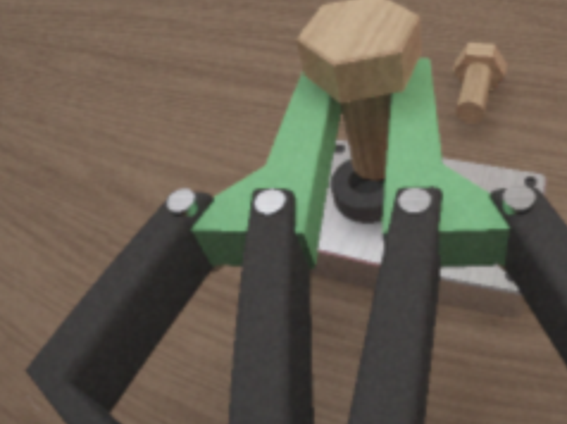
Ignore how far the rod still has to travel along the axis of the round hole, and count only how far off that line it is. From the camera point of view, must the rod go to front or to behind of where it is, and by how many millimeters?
To behind, 33.8 mm
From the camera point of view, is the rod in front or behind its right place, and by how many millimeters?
In front, 33.8 mm
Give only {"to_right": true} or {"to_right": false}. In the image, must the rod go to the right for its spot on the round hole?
{"to_right": false}
